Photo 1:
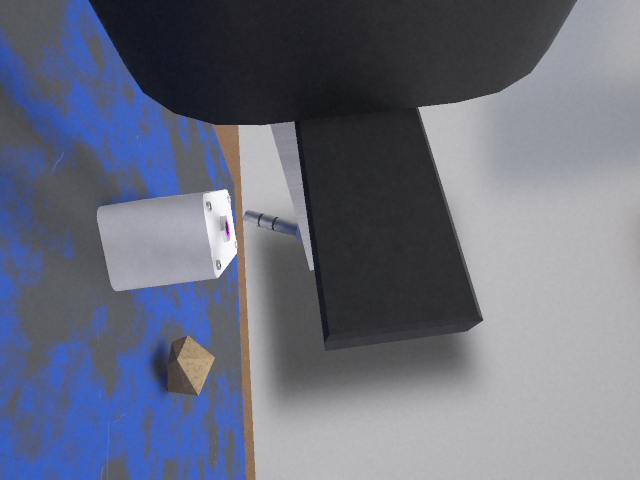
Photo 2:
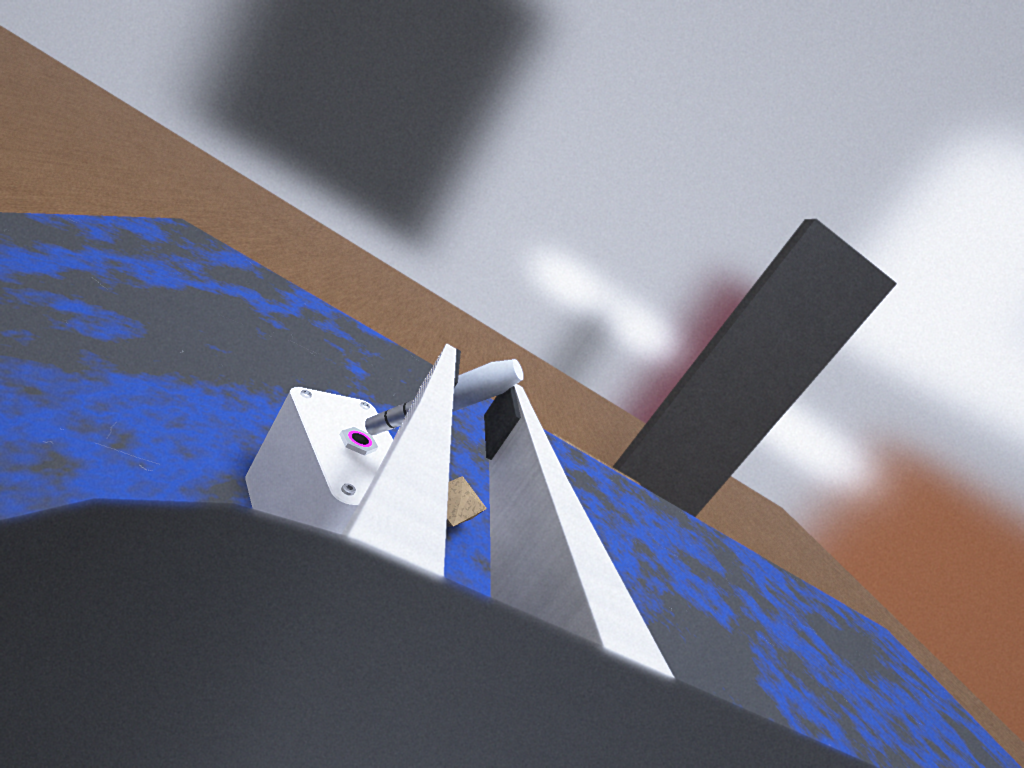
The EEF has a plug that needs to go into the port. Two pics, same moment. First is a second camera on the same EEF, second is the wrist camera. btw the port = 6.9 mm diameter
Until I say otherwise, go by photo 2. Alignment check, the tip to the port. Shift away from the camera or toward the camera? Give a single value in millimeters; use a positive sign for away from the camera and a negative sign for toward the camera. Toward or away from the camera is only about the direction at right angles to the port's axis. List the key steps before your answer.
Photo 2: tip at (369, 427), port at (360, 438)
Photo 1: tip at (245, 216), port at (227, 228)
Let g be the gap along the axis, d the offset away from photo 2's camera, and s the offset to the right in photo 2
s ≈ 0.7 mm
In photo 2 it looks 4.6 mm out along the axis: 0.87 g + 0.49 d = 4.6
In photo 1 it looks -4.4 mm across the axis (down is positive): 0.5 d + 0.87 s = -4.4
Solving: g = 10.9 mm, d = -10.0 mm
So: 10.0
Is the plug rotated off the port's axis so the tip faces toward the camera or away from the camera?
away
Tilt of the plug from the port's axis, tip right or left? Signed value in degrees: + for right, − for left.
-30
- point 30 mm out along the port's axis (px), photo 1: (288, 220)
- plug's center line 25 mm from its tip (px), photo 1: (292, 228)
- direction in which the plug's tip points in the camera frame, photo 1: [-0.88, -0.23, 0.42]
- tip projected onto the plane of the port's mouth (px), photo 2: (354, 452)
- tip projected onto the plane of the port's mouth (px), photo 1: (222, 219)
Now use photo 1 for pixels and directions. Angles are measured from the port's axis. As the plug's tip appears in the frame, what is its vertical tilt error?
Tip tilted up
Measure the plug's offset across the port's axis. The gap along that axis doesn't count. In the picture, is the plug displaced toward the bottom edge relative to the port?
No
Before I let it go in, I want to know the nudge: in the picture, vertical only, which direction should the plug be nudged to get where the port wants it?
Down
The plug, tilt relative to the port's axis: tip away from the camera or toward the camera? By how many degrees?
away, 30°
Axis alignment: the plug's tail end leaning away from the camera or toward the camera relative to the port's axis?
toward
